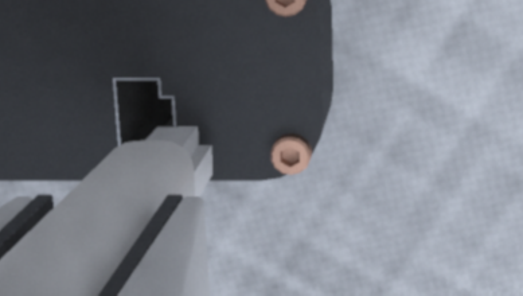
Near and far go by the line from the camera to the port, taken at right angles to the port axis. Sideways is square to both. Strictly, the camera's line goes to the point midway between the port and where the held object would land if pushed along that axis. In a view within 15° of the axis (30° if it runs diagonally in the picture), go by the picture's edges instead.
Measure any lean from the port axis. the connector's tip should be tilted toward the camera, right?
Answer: yes
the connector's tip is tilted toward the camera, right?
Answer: no
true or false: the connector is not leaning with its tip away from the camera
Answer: false
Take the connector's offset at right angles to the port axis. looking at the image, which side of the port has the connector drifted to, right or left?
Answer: right
